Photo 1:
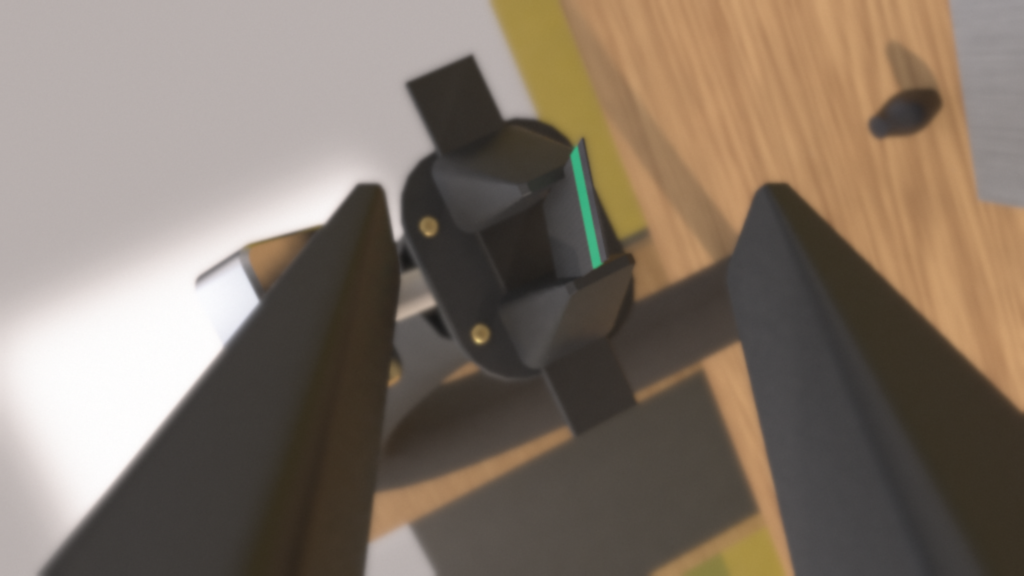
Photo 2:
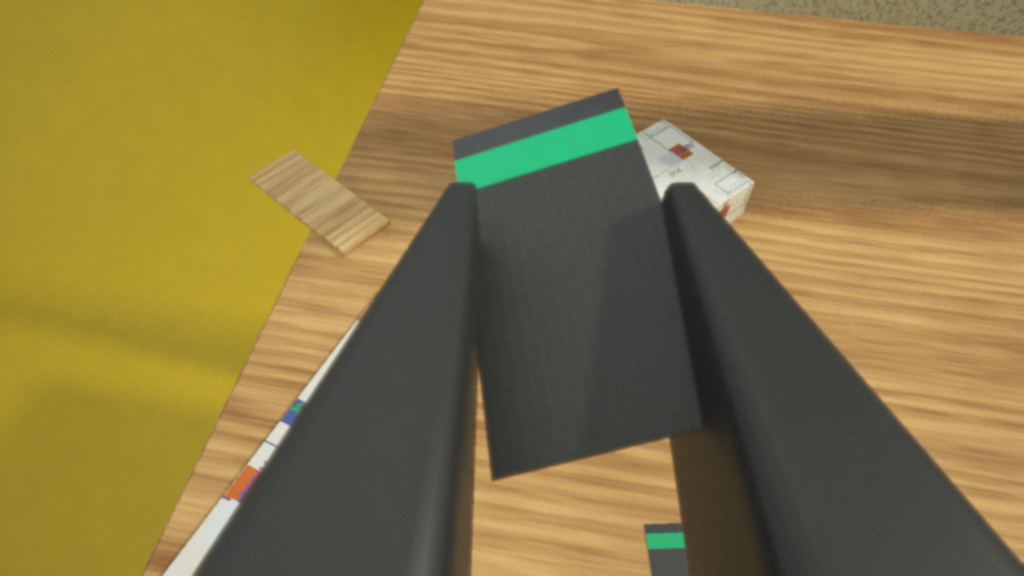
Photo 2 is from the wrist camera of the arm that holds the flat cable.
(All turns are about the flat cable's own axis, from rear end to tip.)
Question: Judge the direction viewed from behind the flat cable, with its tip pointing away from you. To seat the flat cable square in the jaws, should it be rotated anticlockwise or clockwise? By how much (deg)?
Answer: 16 degrees clockwise
